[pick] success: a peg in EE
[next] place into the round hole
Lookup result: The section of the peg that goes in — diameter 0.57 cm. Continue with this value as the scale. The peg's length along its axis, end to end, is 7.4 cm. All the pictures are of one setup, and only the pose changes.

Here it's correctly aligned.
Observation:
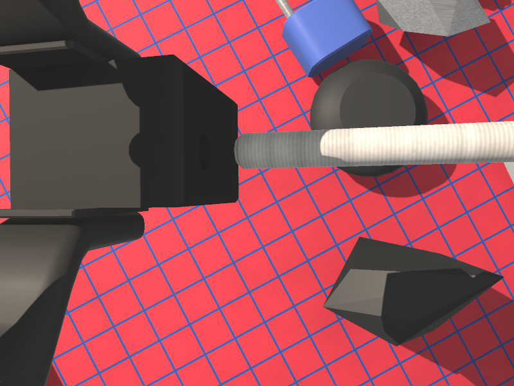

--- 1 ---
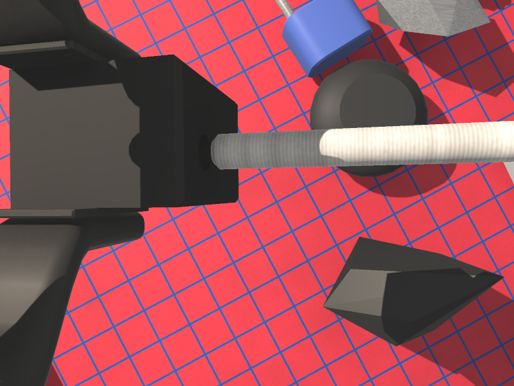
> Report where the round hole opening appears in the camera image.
[204, 152]
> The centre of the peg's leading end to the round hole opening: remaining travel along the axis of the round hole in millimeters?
2 mm

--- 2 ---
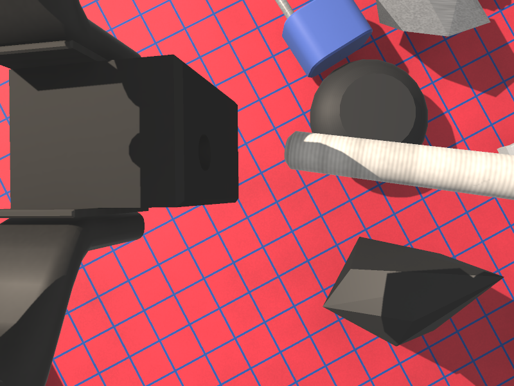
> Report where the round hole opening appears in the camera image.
[204, 152]
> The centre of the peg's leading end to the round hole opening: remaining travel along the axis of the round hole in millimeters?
14 mm

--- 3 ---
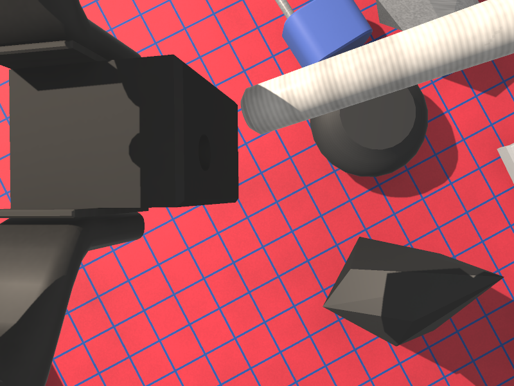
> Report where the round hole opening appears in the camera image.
[204, 152]
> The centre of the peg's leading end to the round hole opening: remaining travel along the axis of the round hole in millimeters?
11 mm

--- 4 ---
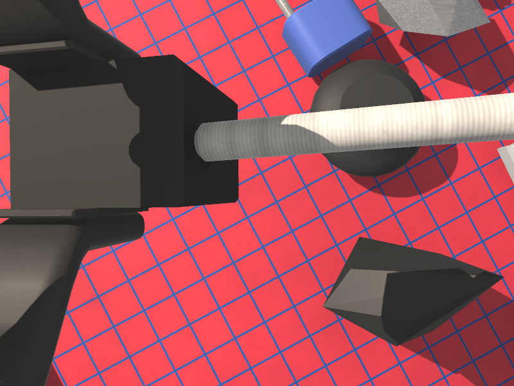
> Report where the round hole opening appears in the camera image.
[204, 152]
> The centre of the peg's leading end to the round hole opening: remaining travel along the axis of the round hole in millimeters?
1 mm

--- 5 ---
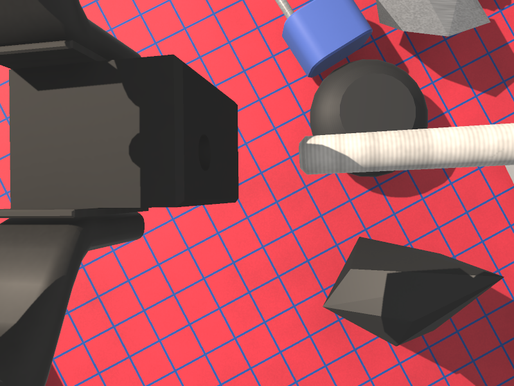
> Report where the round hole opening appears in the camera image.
[204, 152]
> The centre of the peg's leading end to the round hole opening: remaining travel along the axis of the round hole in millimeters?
16 mm
